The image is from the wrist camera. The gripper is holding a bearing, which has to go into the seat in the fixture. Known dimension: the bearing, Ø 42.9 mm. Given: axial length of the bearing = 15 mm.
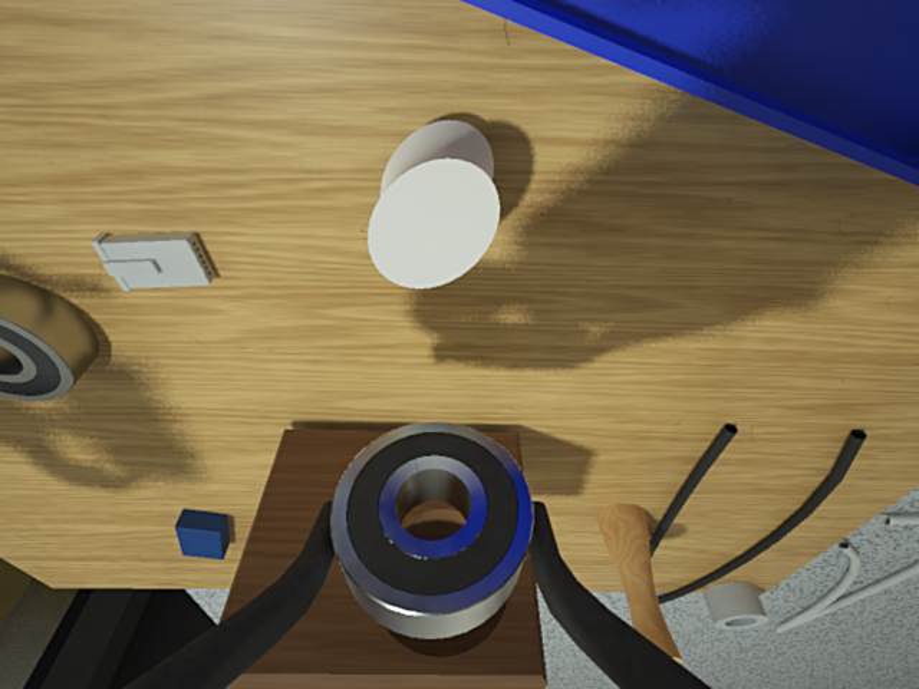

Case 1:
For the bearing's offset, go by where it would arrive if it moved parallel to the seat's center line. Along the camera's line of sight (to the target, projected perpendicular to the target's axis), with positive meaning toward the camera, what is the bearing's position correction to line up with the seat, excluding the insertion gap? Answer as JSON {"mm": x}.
{"mm": -6.6}
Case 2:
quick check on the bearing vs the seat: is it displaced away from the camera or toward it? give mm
toward the camera, 6.6 mm
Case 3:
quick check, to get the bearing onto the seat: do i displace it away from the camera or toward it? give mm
away from the camera, 6.6 mm
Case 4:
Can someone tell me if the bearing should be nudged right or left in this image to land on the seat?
It should be nudged right.
